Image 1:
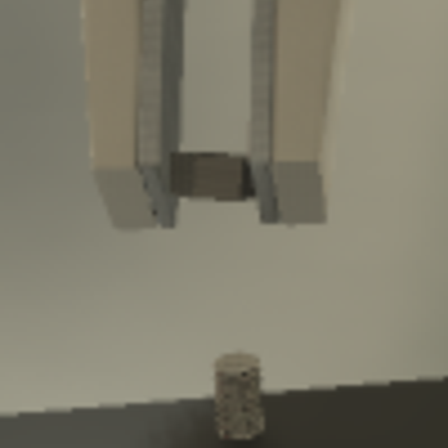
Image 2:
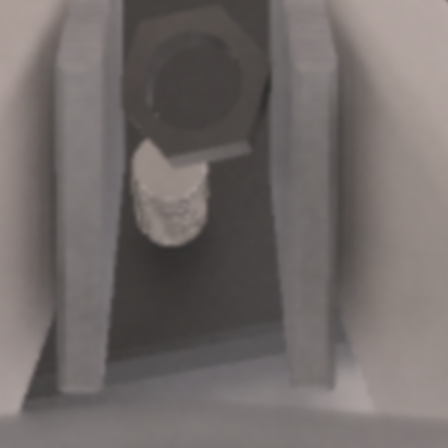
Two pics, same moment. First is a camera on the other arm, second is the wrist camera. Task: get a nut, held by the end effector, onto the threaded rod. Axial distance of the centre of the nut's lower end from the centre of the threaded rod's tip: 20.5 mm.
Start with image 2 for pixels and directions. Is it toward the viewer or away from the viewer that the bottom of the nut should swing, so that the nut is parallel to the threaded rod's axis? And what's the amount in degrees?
toward, 14.8°
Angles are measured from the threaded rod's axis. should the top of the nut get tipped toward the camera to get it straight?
no
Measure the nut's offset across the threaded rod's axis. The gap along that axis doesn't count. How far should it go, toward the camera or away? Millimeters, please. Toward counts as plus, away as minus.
-3.8 mm
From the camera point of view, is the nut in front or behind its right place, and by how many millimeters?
In front, 3.8 mm
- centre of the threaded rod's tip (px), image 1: (236, 361)
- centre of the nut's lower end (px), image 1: (212, 196)
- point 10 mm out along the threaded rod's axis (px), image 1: (233, 287)
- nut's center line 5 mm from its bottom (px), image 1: (215, 155)
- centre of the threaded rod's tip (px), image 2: (169, 164)
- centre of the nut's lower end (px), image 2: (200, 94)
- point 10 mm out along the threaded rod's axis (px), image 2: (168, 109)
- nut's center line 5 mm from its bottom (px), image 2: (192, 80)
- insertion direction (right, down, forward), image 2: [0.00, 0.59, 0.81]
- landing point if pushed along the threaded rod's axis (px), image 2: (200, 209)
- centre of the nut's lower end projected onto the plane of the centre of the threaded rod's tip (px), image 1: (220, 349)
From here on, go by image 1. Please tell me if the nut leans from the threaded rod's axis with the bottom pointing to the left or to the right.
left
